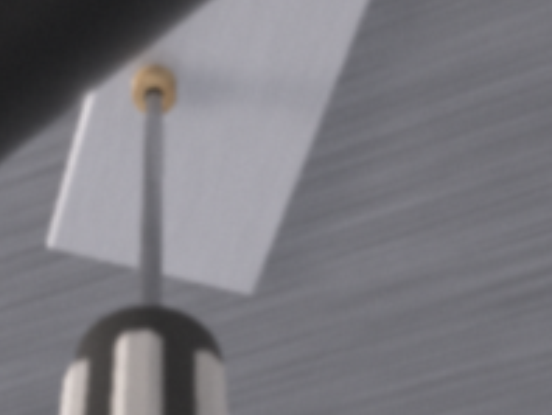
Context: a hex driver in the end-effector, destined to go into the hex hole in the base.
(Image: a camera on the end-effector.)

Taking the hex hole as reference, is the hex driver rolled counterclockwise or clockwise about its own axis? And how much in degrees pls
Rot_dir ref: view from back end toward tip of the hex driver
Unclear from this view: somewhere between 5° counterclockwise and 44° counterclockwise. A closer look or another angle would help.

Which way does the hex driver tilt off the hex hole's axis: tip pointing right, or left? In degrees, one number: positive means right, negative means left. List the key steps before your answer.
Tip at (154, 99)
50 mm back along its center line: (151, 241)
If it were straight, that would be at (151, 241)
The difference has a component of 0.0 px right
At about 6.38 px/mm, that's 0.0 / 6.38 = 0.0 mm
Its back end leans asin(0.0 / 50) = 0° that way
Answer: 0

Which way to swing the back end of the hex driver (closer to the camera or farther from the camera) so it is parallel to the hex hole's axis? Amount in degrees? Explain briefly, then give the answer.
If it were straight, the hex driver would be seen about 26° from end-on
It's seen about 26° from end-on
Its back end leans 26 - 26 = 0°
Answer: 0°

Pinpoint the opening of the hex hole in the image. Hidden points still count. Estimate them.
(154, 96)

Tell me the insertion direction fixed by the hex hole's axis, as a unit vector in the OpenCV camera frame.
[0.02, -0.55, 0.83]

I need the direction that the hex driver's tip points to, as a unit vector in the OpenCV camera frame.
[0.02, -0.55, 0.83]

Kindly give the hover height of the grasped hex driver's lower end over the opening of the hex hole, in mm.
2.0 mm

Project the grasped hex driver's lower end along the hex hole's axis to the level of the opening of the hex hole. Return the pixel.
(154, 95)
